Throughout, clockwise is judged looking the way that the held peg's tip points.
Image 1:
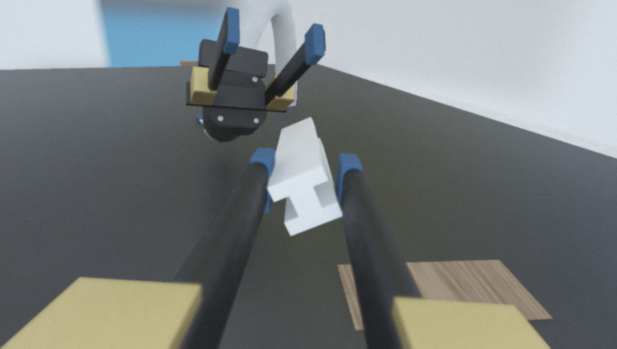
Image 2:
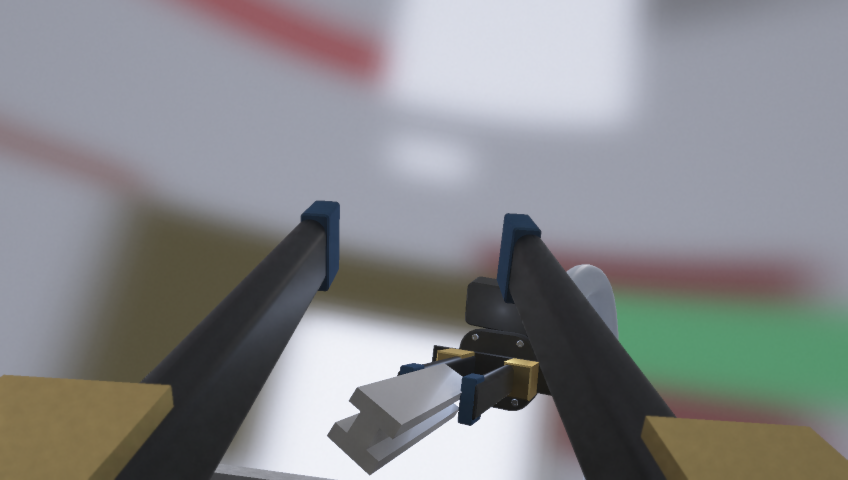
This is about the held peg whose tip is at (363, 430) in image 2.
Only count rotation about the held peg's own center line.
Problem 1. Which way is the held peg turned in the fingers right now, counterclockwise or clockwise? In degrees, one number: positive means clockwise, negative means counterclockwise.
-26
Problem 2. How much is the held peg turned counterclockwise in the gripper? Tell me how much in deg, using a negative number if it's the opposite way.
+26
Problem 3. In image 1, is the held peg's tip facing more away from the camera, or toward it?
away
